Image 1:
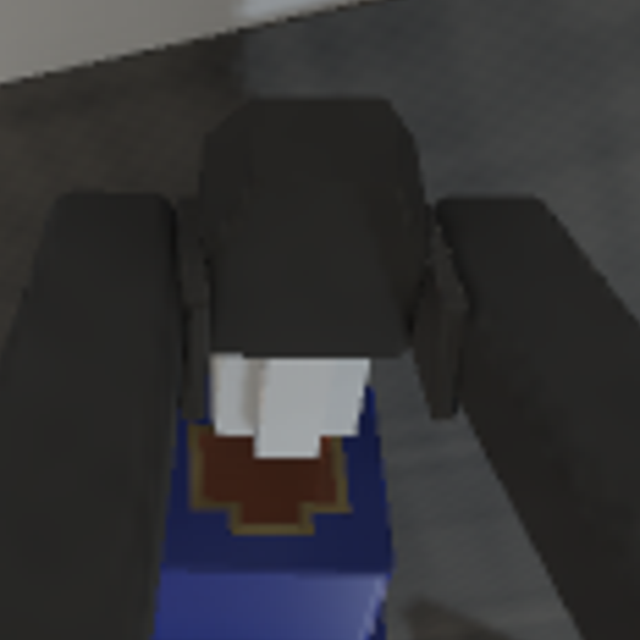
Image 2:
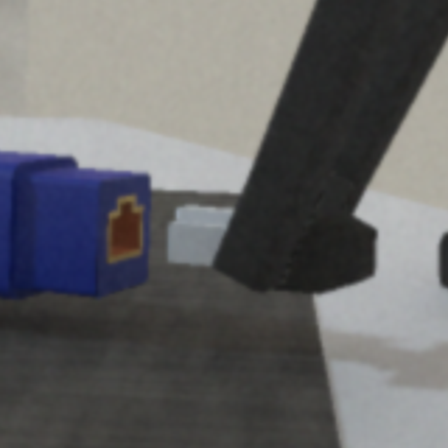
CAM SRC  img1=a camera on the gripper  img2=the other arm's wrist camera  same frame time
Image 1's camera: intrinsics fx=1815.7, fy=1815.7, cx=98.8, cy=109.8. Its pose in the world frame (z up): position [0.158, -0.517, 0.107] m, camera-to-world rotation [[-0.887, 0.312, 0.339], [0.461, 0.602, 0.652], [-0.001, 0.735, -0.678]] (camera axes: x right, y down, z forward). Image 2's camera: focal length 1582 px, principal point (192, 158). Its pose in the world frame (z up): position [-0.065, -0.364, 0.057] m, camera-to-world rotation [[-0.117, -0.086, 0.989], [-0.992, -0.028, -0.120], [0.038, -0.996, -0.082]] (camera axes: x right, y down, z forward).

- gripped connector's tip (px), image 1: (281, 403)
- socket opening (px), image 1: (267, 468)
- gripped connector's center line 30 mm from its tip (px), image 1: (318, 169)
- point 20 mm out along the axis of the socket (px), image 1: (297, 335)
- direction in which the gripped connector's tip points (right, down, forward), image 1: [-0.01, 0.68, 0.74]
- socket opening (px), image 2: (125, 234)
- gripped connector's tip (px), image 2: (180, 238)
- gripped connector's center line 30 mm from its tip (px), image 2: (348, 253)
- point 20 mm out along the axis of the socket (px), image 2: (231, 244)
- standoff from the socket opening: 10 mm
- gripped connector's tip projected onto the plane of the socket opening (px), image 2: (125, 233)
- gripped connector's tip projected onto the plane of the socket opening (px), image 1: (266, 469)

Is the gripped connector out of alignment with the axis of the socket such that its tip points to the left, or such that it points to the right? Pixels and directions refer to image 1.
right
